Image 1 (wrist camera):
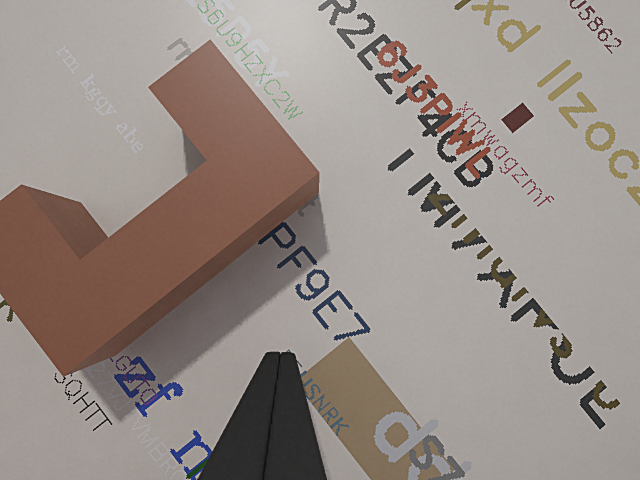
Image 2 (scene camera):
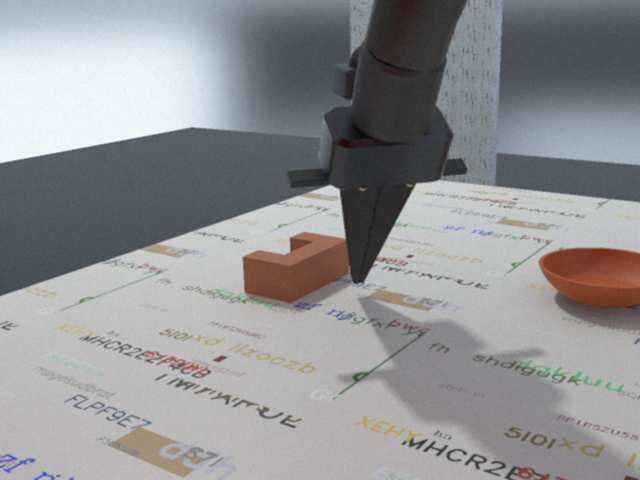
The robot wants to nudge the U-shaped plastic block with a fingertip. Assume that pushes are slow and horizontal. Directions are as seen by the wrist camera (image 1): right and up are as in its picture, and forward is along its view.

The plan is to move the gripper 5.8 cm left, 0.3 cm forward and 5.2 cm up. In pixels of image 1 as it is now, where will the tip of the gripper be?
(92, 190)

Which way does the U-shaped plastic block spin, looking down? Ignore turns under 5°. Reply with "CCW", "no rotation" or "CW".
CW

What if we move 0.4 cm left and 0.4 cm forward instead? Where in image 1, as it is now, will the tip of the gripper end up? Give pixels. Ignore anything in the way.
(269, 358)

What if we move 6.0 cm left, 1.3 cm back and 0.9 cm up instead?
(55, 341)

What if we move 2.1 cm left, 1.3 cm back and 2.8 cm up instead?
(200, 272)

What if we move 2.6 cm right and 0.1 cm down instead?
(369, 366)

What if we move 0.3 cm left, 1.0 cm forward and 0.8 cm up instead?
(275, 329)
